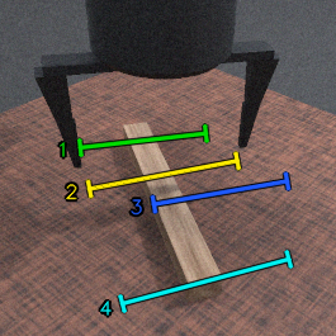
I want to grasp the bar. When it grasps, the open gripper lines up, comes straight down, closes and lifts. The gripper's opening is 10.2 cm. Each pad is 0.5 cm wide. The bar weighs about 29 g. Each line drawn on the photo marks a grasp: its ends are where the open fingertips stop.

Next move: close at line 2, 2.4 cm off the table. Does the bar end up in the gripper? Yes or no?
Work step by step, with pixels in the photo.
Open fingertips: (89, 188) and (237, 160)
Way in: clear.
Between the pads: nothing. They close 1.0 cm short of it.
Answer: No
